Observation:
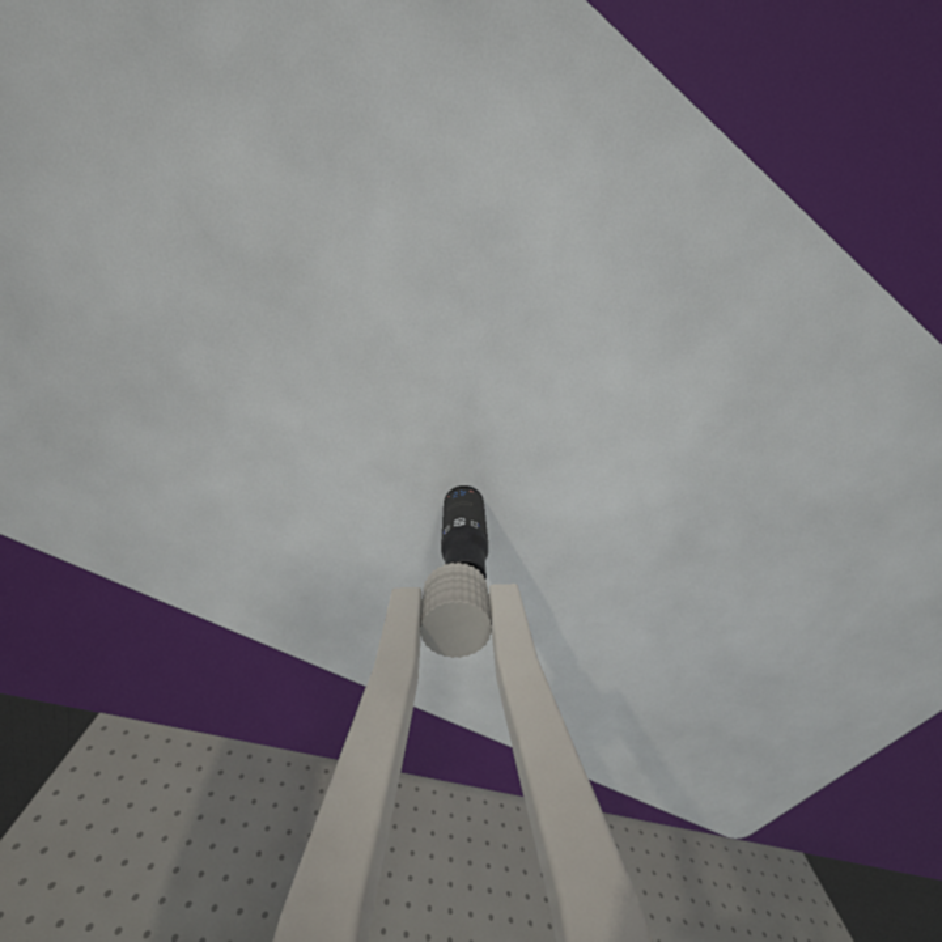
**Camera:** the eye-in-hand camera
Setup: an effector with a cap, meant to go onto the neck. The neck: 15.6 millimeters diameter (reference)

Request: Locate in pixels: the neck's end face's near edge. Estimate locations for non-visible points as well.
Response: (465, 560)
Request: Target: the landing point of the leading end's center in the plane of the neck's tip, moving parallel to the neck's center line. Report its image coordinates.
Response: (455, 576)
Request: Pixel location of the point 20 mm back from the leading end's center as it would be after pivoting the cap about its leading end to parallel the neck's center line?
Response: (455, 631)
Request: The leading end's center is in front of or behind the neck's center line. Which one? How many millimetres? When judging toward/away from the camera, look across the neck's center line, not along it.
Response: in front, 0.9 mm
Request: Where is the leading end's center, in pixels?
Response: (455, 589)
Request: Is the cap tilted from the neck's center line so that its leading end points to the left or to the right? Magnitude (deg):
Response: left, 1 degree
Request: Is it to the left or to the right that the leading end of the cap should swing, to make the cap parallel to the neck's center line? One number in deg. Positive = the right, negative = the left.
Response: 1
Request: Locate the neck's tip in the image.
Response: (465, 577)
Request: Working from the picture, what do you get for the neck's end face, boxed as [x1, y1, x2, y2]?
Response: [444, 560, 486, 594]
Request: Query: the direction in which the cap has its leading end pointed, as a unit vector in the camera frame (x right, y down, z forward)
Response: [-0.04, -0.40, 0.92]
